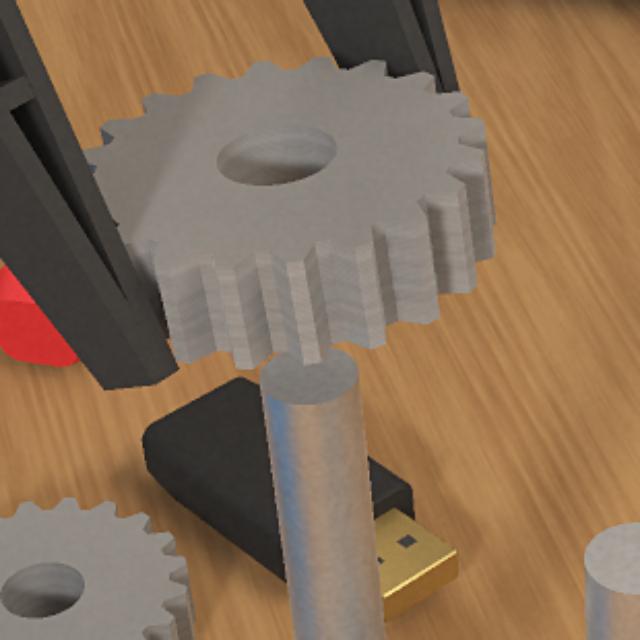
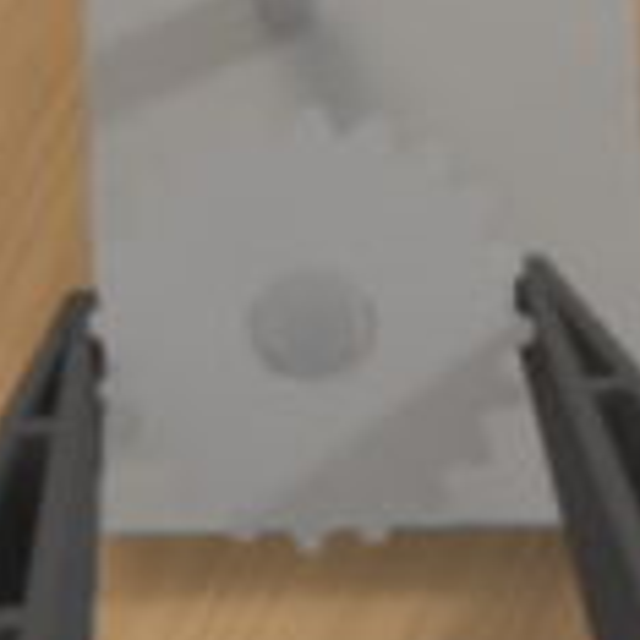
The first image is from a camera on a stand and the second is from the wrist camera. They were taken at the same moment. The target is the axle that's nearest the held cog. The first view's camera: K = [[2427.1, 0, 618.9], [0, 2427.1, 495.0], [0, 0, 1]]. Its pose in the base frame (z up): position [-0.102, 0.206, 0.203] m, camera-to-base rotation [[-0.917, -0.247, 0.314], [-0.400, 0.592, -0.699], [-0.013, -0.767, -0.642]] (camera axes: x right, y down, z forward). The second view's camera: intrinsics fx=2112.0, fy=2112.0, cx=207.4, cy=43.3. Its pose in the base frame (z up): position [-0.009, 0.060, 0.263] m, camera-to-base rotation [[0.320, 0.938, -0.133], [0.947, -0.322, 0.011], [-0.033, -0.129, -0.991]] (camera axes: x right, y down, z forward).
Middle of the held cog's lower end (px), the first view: [294, 252]
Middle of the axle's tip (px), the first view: [309, 374]
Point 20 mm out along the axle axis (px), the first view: [286, 180]
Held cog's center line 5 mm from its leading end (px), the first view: [285, 201]
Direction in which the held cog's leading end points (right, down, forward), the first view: [0.07, 0.79, 0.61]
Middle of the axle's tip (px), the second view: [306, 318]
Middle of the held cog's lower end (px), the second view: [308, 318]
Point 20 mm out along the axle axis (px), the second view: [309, 318]
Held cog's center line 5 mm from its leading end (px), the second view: [309, 323]
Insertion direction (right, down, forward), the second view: [0.03, 0.13, 0.99]
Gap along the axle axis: 12.8 mm
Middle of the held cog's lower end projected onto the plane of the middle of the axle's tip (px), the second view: [306, 318]
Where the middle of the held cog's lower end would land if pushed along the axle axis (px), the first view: [308, 374]
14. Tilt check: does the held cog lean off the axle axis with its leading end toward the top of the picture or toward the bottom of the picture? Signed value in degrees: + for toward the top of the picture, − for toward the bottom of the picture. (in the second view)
4
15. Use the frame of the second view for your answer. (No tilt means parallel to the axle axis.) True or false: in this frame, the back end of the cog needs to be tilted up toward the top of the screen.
True
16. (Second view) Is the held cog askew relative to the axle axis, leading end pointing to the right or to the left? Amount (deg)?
0°
